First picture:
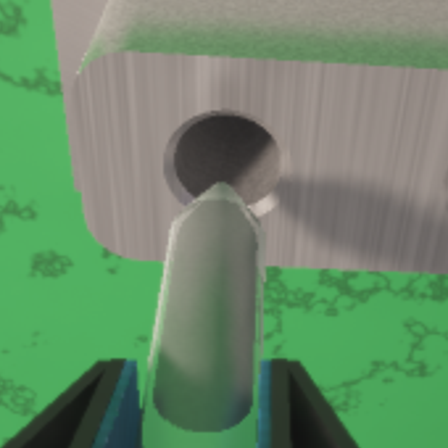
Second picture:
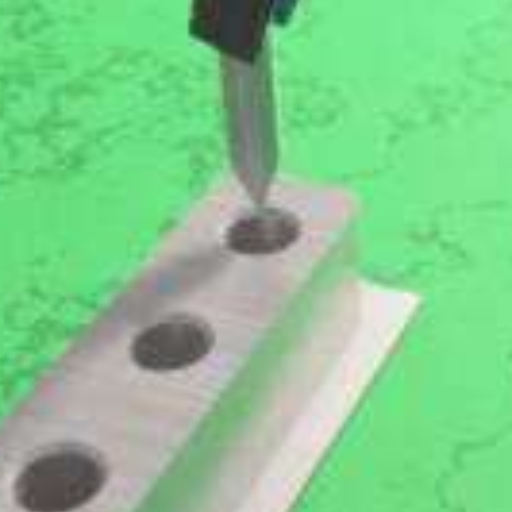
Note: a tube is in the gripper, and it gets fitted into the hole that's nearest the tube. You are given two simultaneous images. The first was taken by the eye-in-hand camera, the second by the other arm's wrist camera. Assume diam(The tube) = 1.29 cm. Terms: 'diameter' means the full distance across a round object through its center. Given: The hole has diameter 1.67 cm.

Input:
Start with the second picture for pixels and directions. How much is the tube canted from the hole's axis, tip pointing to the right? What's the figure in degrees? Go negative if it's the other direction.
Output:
0

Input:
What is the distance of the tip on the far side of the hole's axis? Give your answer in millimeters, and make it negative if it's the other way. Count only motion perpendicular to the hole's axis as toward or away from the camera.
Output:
0.5

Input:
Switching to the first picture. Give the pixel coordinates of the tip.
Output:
(221, 191)

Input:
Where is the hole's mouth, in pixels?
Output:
(227, 169)

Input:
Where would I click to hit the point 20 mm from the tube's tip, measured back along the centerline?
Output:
(214, 276)

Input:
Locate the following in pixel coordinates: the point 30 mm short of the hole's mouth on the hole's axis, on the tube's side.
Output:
(217, 294)

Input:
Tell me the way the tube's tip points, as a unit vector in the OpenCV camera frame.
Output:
[-0.01, -0.66, 0.75]

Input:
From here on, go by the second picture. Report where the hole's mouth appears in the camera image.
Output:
(259, 230)

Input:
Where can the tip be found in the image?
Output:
(258, 205)

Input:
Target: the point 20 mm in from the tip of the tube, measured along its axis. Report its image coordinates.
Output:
(251, 128)

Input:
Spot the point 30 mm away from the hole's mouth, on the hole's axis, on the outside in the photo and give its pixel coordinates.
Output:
(249, 115)

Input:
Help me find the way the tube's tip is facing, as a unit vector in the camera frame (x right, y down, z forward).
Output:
[0.01, 0.78, 0.62]

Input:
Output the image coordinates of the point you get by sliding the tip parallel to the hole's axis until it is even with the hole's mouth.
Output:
(260, 228)

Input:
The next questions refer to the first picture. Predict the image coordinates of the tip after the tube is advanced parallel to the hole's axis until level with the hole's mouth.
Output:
(224, 168)
